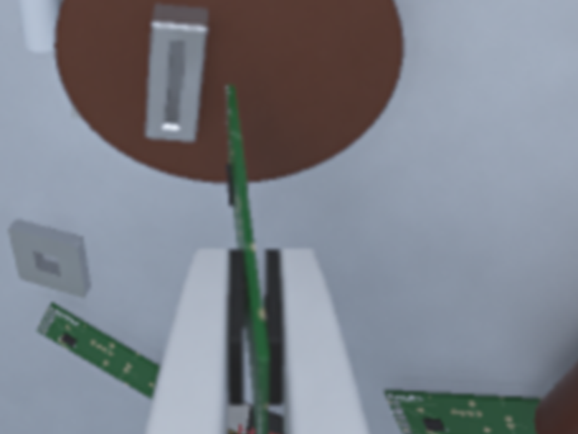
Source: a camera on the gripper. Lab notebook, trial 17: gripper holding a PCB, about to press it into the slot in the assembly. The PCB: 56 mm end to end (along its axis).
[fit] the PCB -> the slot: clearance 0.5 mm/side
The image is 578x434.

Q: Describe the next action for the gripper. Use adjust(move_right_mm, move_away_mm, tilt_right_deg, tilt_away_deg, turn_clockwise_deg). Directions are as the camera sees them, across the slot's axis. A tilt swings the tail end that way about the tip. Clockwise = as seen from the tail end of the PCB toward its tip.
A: adjust(-12.2, -2.0, -6, 0, 7)
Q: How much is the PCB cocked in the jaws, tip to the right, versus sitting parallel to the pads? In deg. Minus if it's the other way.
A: -6
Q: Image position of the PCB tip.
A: [231, 125]
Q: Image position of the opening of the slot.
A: [174, 86]
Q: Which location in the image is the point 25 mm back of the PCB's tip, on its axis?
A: [242, 226]
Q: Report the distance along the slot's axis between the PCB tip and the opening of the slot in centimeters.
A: 0.8 cm
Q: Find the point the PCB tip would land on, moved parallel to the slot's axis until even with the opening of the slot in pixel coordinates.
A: [231, 97]
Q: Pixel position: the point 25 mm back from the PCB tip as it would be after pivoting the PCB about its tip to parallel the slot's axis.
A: [228, 225]
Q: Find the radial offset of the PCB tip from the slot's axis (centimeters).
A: 1.2
